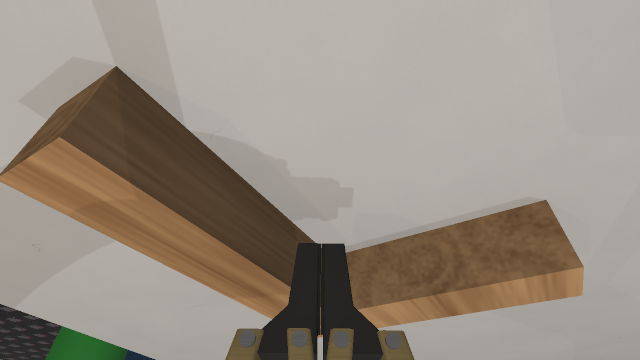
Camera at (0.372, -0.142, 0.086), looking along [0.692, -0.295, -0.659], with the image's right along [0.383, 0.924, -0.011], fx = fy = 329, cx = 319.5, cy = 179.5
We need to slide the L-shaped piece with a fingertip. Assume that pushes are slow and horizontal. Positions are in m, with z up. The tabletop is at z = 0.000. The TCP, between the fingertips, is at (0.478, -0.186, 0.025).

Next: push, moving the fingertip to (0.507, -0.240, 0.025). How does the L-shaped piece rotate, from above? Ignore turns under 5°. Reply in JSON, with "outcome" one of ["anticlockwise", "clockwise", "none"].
{"outcome": "anticlockwise"}
